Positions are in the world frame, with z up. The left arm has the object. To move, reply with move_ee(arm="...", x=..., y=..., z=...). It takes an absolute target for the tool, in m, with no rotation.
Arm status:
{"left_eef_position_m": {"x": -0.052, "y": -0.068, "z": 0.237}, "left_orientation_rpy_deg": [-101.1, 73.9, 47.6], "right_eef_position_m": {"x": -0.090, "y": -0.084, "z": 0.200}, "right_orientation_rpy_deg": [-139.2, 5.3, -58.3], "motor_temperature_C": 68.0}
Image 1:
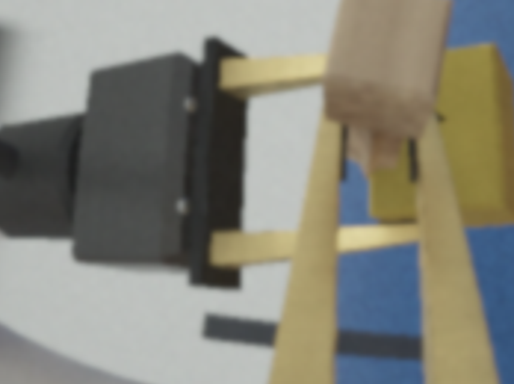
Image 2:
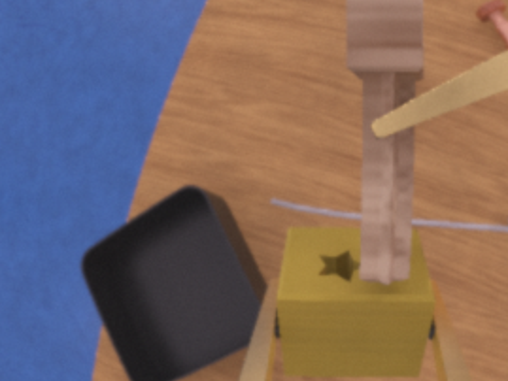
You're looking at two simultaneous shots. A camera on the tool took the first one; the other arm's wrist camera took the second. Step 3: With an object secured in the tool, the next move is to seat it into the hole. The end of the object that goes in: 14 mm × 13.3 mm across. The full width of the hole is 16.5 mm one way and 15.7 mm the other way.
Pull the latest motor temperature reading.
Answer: 68.0 C
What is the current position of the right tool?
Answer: {"x": -0.090, "y": -0.084, "z": 0.200}
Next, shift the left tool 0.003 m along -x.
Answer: move_ee(arm="left", x=-0.055, y=-0.068, z=0.237)
